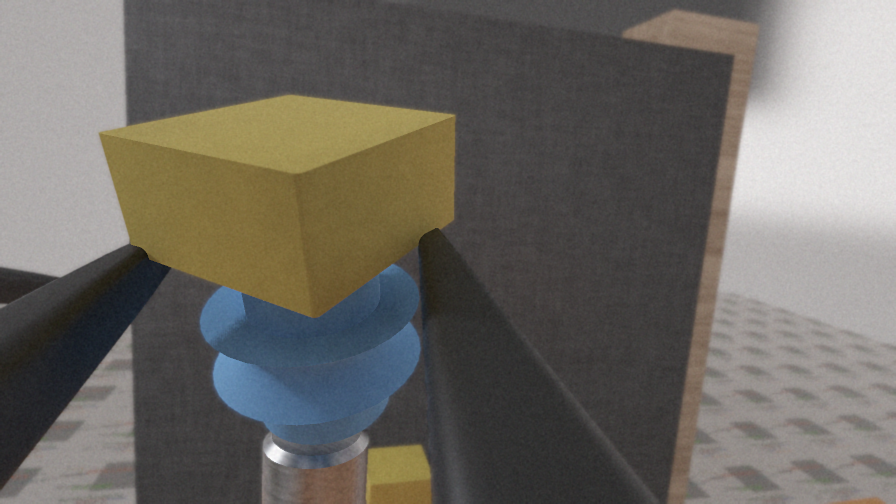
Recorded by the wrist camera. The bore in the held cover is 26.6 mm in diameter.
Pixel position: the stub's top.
[317, 431]
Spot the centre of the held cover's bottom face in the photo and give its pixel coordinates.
[326, 396]
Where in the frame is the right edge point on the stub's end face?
[361, 429]
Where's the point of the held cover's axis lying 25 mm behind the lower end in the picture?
[316, 311]
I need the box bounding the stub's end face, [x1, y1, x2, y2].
[272, 410, 361, 455]
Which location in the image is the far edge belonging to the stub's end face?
[318, 410]
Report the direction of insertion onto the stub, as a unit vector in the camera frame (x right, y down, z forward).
[-0.07, 0.99, 0.15]
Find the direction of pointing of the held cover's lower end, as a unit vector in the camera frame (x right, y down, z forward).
[-0.01, 0.90, 0.44]
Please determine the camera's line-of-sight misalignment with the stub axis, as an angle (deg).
61
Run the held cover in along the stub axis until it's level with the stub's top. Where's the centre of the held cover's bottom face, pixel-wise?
[325, 431]
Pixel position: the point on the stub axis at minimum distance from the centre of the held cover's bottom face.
[318, 396]
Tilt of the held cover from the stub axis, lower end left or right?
Right
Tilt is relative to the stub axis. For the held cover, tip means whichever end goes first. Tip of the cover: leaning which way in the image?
Right
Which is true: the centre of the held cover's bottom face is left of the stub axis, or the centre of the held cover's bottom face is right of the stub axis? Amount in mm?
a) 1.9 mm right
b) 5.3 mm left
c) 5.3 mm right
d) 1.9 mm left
a
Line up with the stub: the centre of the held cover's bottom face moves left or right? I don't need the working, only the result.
Left
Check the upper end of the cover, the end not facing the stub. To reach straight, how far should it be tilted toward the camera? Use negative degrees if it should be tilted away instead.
-16°
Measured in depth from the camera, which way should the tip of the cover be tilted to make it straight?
Toward the camera
